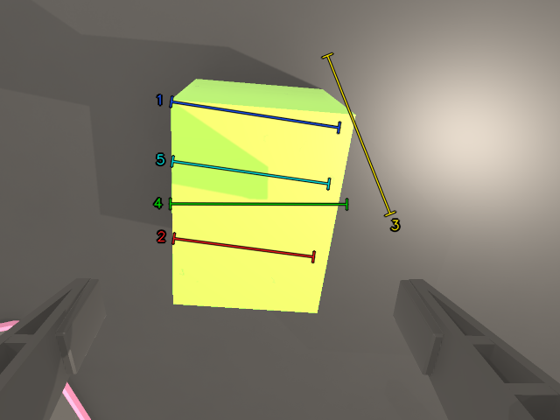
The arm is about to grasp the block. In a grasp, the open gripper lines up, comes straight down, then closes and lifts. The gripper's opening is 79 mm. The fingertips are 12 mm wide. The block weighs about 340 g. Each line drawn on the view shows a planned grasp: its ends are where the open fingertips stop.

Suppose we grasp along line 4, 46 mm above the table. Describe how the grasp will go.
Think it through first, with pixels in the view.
Open fingertips: (170, 203) and (346, 204)
Way in: clear.
The fingers overlap it by 21 mm from their tips.
Width at the pads: 65 mm
Once gripped, the pads press on it head-on.
Weight: about 340 g
Center of mass: (253, 189), 2 mm horizontally from the middle of where it's gripped
The pads can hold that.
Answer: It's held firmly, and lifts cleanly.
